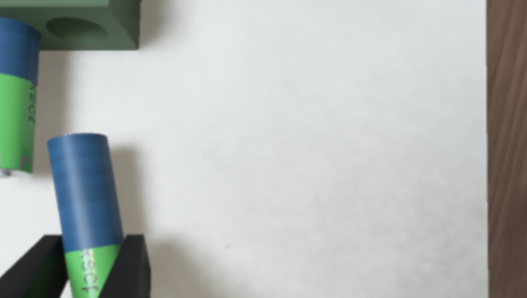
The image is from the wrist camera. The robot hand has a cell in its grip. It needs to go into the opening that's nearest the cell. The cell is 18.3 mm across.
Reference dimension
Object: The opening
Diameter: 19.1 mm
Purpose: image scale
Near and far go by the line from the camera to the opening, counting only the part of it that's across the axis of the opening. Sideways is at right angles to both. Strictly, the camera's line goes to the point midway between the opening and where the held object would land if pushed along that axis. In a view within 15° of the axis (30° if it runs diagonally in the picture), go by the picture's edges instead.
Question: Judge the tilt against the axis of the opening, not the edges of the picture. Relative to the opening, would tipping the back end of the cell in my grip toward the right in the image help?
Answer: No

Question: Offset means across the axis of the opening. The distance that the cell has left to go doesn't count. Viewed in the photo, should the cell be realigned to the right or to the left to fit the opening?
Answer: Left

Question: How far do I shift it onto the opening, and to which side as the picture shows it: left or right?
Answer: 1.5 mm to the left
